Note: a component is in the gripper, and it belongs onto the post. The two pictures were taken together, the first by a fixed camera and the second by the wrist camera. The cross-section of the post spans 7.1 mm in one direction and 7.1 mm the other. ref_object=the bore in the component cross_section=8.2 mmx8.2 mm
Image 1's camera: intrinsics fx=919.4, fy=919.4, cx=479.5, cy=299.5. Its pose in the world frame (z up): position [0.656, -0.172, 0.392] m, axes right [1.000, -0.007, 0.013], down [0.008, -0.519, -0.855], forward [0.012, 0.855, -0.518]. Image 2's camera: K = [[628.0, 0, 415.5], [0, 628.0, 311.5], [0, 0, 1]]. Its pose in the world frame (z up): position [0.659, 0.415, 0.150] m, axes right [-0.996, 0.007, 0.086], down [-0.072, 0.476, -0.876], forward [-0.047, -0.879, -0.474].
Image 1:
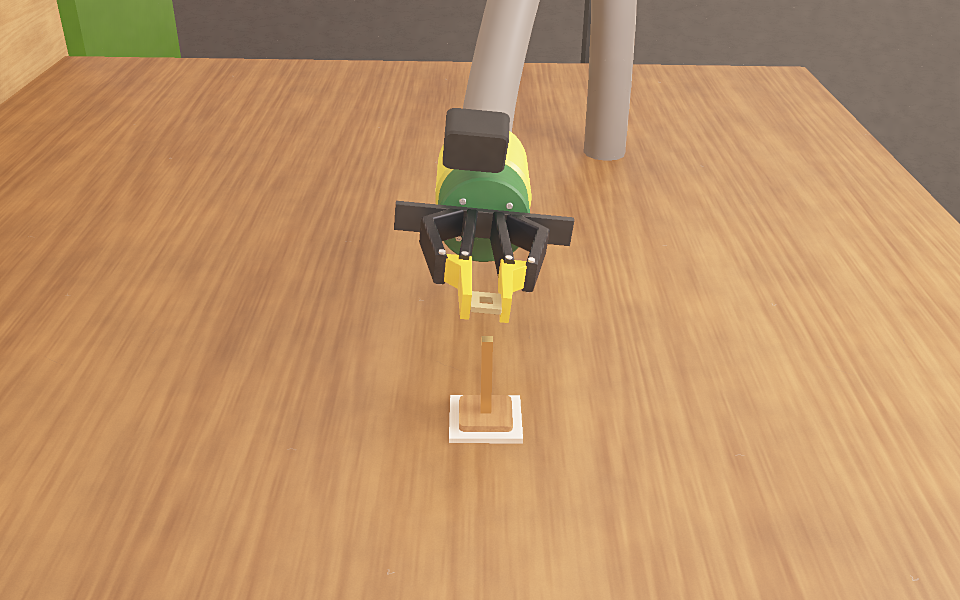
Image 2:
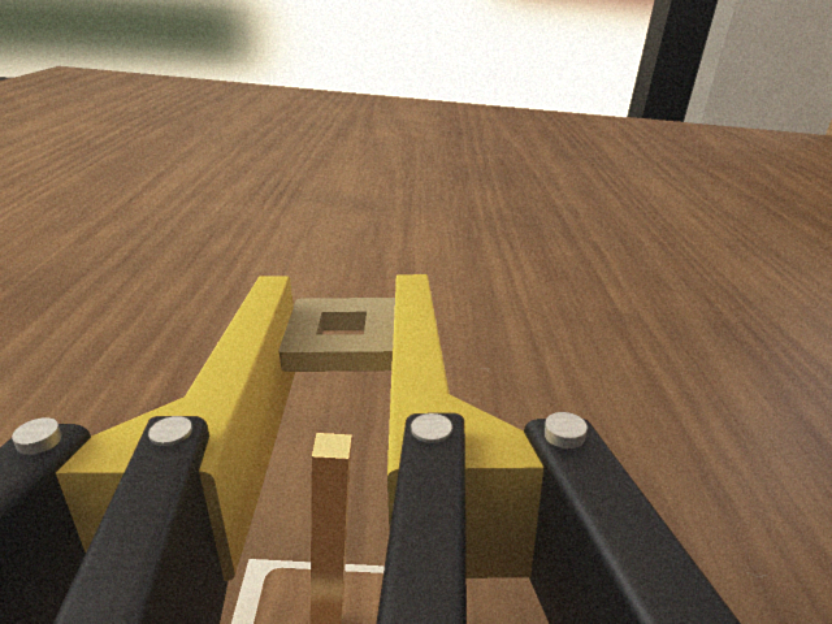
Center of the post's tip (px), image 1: (487, 338)
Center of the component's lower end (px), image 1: (485, 305)
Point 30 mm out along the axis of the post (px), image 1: (488, 298)
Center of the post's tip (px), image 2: (332, 445)
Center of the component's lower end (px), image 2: (343, 342)
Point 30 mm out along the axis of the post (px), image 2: (336, 313)
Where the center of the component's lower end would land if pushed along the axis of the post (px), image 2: (339, 448)
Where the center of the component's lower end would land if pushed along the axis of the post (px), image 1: (484, 338)

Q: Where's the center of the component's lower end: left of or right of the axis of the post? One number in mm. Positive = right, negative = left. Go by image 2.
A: +1

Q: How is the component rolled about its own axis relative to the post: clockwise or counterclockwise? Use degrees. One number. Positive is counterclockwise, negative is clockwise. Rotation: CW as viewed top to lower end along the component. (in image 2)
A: 0

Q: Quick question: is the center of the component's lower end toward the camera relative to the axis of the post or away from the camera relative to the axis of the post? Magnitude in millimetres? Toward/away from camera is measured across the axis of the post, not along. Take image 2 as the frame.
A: Toward, 1 mm

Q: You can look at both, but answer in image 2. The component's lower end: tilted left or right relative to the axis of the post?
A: Right

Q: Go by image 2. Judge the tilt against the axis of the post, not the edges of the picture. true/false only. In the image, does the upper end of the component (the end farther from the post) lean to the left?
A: true
